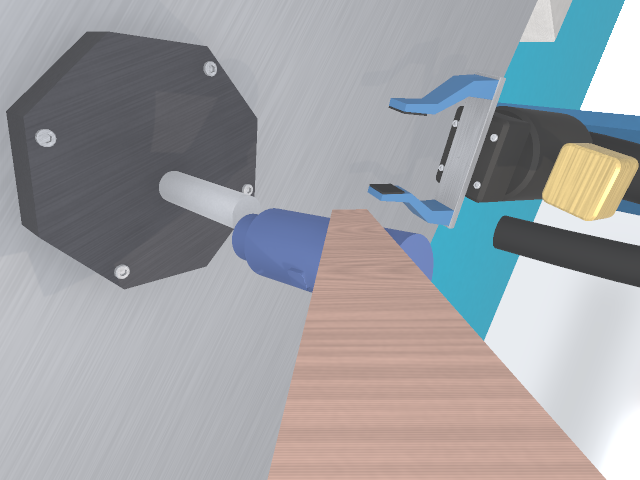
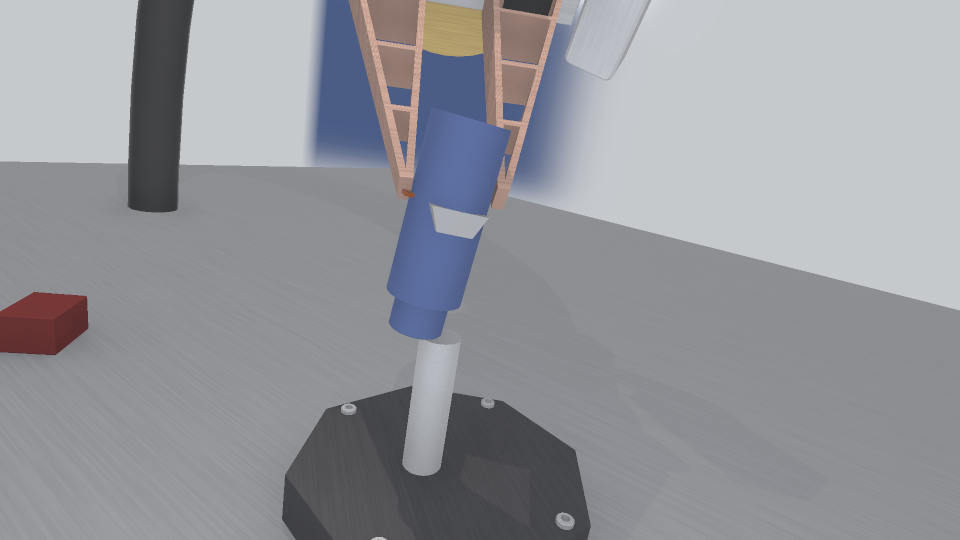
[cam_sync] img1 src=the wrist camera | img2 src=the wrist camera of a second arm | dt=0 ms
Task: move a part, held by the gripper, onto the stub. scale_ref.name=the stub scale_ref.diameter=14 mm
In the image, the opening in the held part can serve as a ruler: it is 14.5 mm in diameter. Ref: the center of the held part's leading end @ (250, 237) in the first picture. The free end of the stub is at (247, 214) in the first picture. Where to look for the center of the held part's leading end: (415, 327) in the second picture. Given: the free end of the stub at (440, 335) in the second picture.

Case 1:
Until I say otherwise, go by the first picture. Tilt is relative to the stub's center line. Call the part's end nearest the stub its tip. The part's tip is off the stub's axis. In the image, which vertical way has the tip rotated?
Down
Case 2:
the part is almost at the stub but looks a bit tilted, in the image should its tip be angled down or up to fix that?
its tip should be angled up.
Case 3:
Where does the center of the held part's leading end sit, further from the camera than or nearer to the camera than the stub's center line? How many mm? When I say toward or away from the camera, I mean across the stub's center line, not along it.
further, 5 mm
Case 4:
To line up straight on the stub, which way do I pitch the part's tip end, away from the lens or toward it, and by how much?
Toward the lens, 4°
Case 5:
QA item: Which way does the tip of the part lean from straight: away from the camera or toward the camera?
The tip leans 4° away from the camera.
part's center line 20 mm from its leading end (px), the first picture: (286, 246)
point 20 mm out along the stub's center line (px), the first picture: (284, 228)
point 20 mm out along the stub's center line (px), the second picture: (448, 279)
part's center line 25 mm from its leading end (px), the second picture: (434, 258)
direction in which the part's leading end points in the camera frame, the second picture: [-0.27, 0.93, 0.25]
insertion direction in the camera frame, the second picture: [-0.16, 0.95, 0.27]
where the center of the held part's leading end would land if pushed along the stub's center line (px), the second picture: (414, 332)
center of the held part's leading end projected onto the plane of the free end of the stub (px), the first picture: (247, 235)
